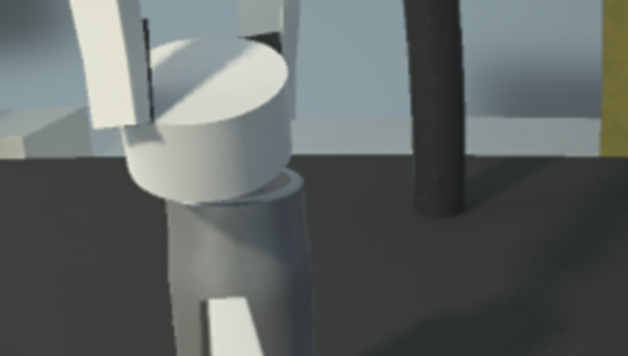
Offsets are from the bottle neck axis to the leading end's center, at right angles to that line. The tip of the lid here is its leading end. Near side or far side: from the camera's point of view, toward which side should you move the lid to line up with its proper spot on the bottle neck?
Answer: Far side
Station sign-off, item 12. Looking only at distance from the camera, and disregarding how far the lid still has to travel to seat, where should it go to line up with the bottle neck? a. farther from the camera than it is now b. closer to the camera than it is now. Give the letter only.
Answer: a
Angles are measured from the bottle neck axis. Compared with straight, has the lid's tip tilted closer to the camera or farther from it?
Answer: Farther from the camera.
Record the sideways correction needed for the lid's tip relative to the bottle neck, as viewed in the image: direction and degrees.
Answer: Left, 2°
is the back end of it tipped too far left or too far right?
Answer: left
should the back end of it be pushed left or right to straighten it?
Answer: right
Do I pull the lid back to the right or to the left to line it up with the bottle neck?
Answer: right
